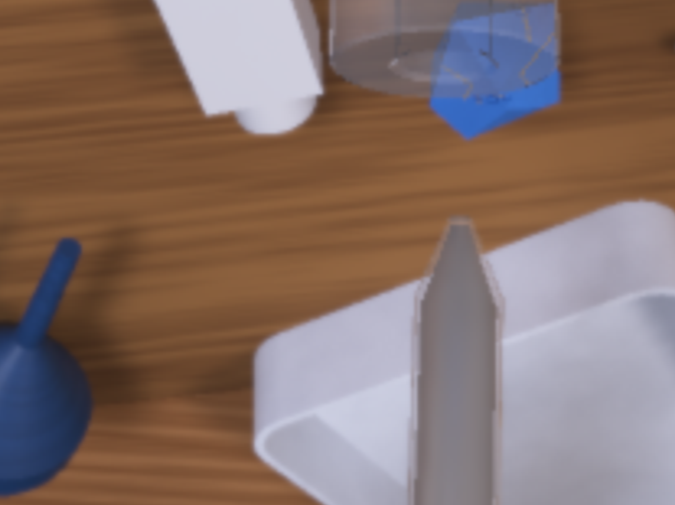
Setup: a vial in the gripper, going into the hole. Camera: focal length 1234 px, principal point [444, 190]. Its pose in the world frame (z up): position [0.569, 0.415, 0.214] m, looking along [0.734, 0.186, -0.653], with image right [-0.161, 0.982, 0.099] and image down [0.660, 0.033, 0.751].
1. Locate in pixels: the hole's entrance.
[444, 67]
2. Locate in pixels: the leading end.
[460, 218]
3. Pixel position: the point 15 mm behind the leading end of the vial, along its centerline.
[456, 371]
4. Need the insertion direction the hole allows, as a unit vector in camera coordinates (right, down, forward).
[0.00, -0.98, 0.20]
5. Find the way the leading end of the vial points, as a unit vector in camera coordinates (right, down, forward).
[0.03, -0.98, 0.20]
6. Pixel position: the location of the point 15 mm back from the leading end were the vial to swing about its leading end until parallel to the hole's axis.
[461, 371]
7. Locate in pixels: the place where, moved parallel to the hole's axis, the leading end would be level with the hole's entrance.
[460, 64]
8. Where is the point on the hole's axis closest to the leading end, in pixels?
[444, 220]
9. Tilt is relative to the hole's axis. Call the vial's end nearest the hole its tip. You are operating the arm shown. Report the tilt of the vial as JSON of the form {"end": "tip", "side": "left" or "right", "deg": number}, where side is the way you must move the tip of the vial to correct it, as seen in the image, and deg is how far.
{"end": "tip", "side": "left", "deg": 1.6}
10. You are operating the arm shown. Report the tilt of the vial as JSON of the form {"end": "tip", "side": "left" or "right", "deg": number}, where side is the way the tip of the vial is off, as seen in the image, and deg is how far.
{"end": "tip", "side": "right", "deg": 1.6}
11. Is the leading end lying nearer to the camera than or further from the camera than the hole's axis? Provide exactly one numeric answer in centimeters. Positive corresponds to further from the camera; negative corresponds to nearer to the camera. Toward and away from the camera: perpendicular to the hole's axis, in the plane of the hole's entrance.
-0.10
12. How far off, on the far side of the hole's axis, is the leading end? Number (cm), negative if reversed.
-0.10
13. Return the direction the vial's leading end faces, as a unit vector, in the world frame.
[-0.50, 0.03, -0.87]
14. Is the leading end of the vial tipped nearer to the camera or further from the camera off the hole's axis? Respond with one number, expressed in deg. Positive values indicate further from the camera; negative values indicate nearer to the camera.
0.0
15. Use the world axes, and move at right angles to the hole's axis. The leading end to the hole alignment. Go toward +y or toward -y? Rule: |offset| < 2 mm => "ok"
ok
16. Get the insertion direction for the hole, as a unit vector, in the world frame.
[-0.50, 0.01, -0.87]
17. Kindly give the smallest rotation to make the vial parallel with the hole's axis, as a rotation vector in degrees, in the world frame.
[-1, 0, 1]
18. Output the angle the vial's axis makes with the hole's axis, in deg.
1.6
